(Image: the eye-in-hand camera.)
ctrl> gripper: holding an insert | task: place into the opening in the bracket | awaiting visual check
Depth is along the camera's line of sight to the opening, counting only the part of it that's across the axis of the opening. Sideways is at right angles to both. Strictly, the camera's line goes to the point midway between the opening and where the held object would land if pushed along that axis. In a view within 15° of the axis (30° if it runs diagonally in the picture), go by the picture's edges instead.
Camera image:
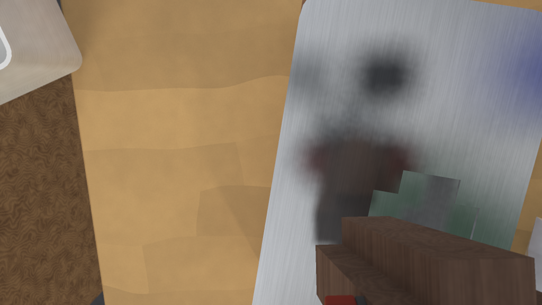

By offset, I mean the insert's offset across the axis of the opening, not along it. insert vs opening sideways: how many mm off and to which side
26.4 mm, left
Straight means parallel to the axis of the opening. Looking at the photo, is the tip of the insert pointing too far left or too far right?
It's pointing too far left.
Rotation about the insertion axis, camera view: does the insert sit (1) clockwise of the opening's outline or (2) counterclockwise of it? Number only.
2
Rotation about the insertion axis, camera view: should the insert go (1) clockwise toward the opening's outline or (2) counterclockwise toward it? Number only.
1
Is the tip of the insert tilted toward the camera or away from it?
away
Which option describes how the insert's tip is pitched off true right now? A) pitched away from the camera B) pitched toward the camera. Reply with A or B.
A
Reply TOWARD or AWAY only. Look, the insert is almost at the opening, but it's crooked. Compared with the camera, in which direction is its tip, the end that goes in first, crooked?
AWAY
